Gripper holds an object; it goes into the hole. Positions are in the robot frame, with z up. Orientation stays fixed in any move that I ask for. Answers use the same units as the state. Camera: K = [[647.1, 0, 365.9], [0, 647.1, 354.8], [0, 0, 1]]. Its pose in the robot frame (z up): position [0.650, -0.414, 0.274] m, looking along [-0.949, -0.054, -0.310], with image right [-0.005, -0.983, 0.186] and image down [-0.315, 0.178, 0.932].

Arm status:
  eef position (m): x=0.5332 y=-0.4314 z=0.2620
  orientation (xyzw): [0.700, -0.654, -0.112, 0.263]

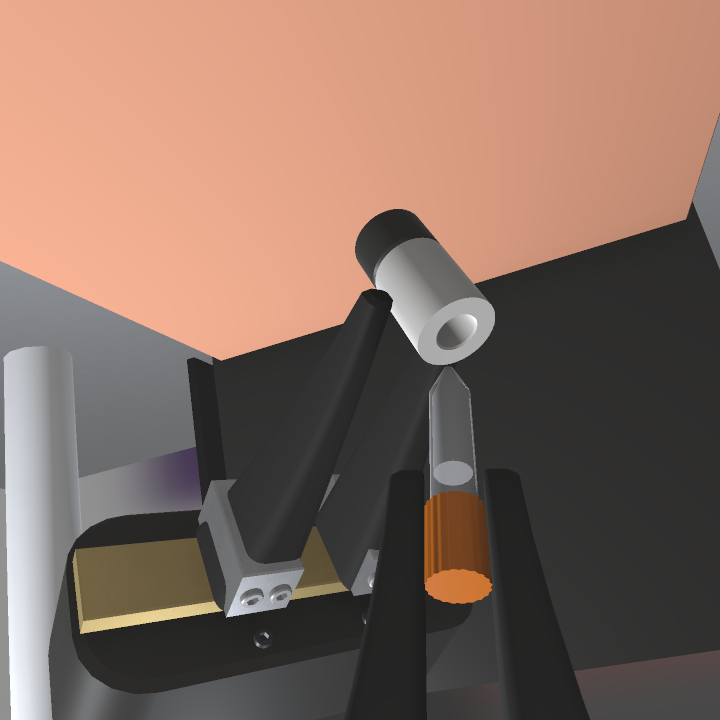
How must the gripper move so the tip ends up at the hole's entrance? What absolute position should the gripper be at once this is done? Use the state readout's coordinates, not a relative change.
x=0.5359 y=-0.4346 z=0.2549
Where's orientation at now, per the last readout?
[0.700, -0.654, -0.112, 0.263]
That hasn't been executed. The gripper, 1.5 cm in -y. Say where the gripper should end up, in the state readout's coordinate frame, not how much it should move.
x=0.5332 y=-0.4464 z=0.2620
